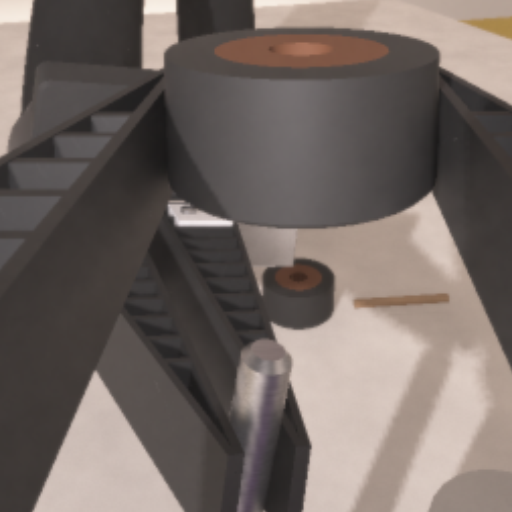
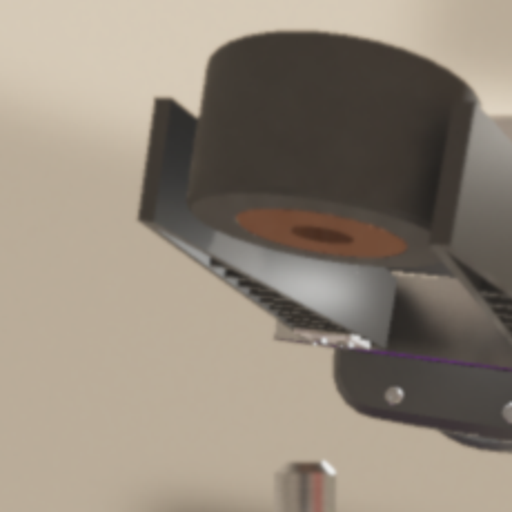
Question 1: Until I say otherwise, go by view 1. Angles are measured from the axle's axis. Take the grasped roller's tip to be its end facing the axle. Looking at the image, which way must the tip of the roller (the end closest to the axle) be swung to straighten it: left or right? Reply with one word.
left
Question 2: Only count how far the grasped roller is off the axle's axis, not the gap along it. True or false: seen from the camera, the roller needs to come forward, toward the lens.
False
